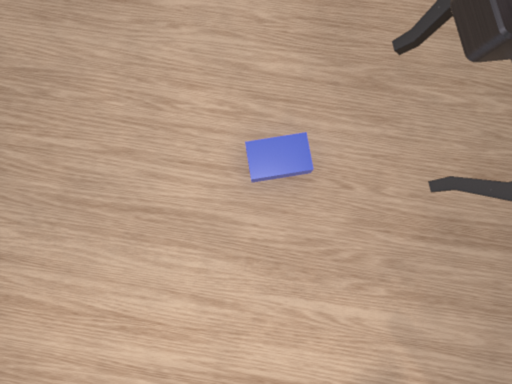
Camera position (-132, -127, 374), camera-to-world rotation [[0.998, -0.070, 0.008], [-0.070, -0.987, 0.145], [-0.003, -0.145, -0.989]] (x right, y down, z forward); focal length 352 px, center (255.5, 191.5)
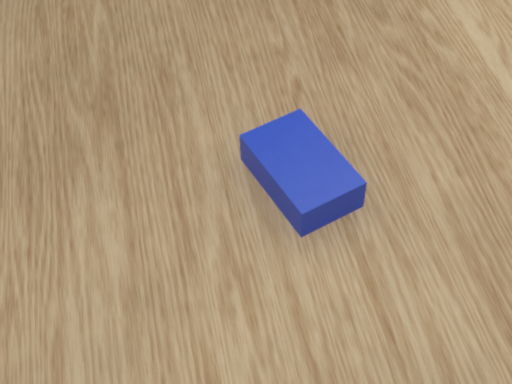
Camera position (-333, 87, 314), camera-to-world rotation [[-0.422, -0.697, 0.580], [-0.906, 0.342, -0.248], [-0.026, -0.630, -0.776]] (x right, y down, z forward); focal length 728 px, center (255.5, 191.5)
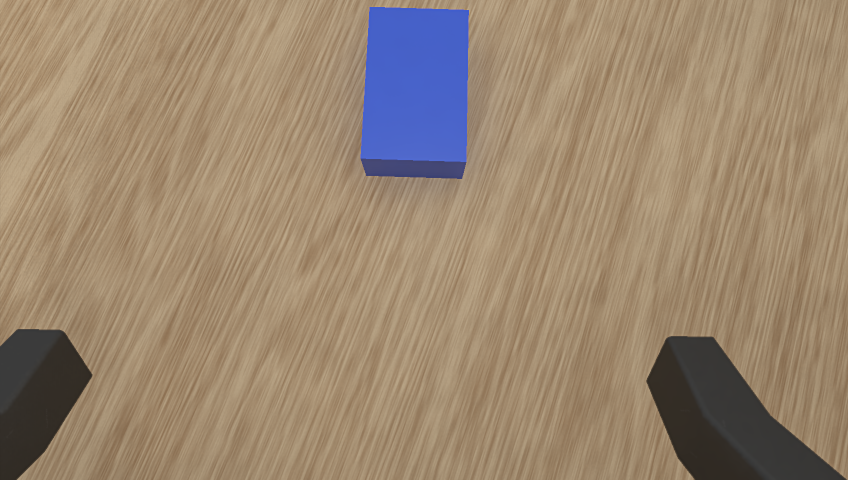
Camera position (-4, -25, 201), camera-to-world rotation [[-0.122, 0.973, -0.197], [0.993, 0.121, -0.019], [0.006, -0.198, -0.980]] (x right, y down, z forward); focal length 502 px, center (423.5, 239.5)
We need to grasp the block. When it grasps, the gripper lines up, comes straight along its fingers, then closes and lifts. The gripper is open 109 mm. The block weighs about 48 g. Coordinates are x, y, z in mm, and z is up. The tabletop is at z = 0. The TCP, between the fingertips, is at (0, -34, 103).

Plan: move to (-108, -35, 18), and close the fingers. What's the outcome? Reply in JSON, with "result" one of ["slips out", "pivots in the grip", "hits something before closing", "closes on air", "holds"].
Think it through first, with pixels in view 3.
Open fingertips: (291, 72) and (564, 75)
Their height above the table: 18 mm
Way in: clear.
The fingers overlap it by 12 mm from their tips.
Width at the pads: 39 mm
Once gripped, the pads press on it head-on.
Weight: about 48 g
Center of mass: (416, 94)
The pads can hold that.
Answer: {"result": "holds"}

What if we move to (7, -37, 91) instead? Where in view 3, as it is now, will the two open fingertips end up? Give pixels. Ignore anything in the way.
(96, 386) and (615, 392)

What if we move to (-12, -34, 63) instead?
(189, 306) and (589, 310)

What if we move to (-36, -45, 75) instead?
(146, 204) and (566, 208)

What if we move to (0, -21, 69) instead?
(220, 357) and (647, 362)

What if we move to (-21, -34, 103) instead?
(106, 247) and (658, 253)

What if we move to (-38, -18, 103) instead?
(204, 174) and (739, 181)
